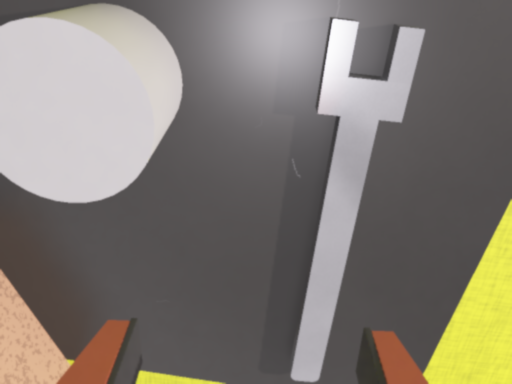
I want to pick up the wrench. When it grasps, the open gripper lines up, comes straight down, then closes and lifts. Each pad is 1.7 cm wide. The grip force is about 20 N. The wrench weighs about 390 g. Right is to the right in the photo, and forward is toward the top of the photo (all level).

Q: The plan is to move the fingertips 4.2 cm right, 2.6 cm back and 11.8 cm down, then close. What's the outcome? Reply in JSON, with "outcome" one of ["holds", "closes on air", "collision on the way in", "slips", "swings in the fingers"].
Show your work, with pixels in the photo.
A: Open fingertips: (277, 216) and (391, 220)
Their height above the table: 0.6 cm
Way in: clear.
The fingers overlap it by 0.4 cm from their tips.
Width at the pads: 1.8 cm
Once gripped, the pads press on it head-on.
Weight: about 390 g
Center of mass: (336, 217), 0.1 cm horizontally from the middle of where it's gripped
The pads can hold that.
Answer: {"outcome": "holds"}
